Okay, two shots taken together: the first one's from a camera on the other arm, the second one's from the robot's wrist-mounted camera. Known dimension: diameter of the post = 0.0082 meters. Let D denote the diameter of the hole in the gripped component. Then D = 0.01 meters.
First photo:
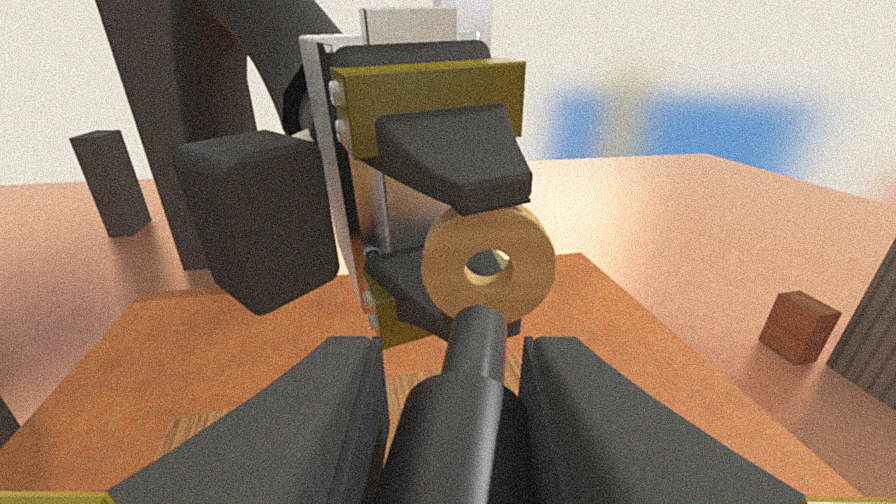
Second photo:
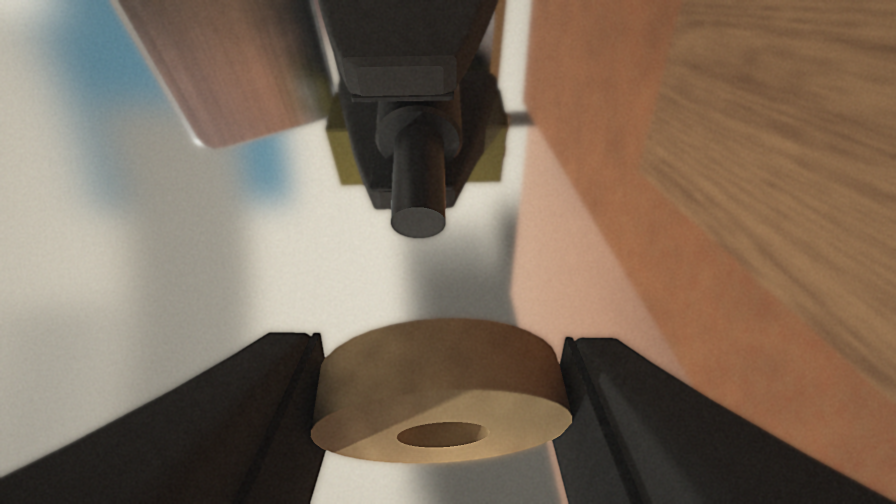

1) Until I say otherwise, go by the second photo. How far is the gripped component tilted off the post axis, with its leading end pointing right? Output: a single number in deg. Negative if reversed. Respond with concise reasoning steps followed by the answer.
Leading end at (440, 373)
10 mm back along its center line: (444, 468)
If it were straight, that would be at (442, 470)
The difference has a component of 2.1 px right
At about 9.62 px/mm, that's 2.1 / 9.62 = 0.2 mm
Its back end leans asin(0.2 / 10) = 1° that way, so its leading end points left
Answer: -1
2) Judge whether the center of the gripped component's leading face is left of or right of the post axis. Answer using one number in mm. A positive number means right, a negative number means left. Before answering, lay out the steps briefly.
Leading end at (440, 373), post at (418, 224)
Gap along the axis ≈ 21.5 mm
Pushed straight on, it lands at (437, 223)
Its miss has a component of 19.4 px right
Scale that way ≈ 6.88 px/mm
Offset = 19.4 / 6.88 = 2.8 mm
Answer: 2.8
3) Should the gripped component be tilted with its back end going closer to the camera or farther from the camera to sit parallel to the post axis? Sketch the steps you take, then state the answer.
If it were straight, the gripped component would be seen about 77° from end-on
It's seen about 68° from end-on
Its back end leans 77 - 68 = 9° closer to the camera, so its leading end points farther from the camera
Answer: Farther
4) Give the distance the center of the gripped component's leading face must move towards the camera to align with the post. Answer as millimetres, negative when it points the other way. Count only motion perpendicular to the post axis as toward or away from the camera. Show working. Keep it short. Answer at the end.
The second photo: leading end at (440, 373), post at (418, 224)
The first photo: leading end at (488, 271), post at (479, 327)
Let g be the gap along the axis, d the offset away from the second photo's camera, and s the offset to the right in the second photo
s ≈ 2.8 mm
In the second photo it looks 17.6 mm out along the axis: 0.83 g + 0.56 d - 0.02 s = 17.6
In the first photo it looks 0.2 mm across the axis (right is positive): 0.99 d + 0.13 s = 0.2
Solving: g = 21.4 mm, d = -0.2 mm
Answer: -0.2
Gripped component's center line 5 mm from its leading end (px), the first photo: (486, 260)
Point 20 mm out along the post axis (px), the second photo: (416, 361)
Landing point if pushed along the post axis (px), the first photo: (478, 342)
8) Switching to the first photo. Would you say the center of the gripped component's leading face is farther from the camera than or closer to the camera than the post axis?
Farther
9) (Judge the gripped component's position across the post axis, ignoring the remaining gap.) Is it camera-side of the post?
No.
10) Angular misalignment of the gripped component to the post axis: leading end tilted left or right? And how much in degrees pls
Right, 8°
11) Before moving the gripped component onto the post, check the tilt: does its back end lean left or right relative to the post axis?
Left
